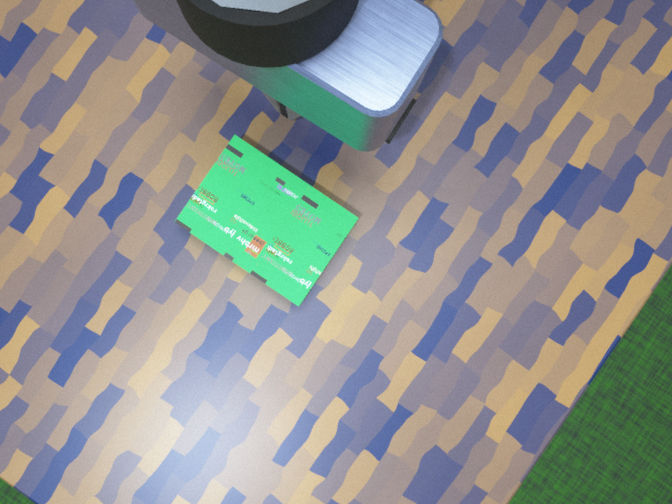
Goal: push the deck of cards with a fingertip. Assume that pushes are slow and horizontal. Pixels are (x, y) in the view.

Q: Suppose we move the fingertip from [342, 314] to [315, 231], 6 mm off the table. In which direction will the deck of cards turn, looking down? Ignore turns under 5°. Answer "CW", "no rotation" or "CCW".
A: CCW
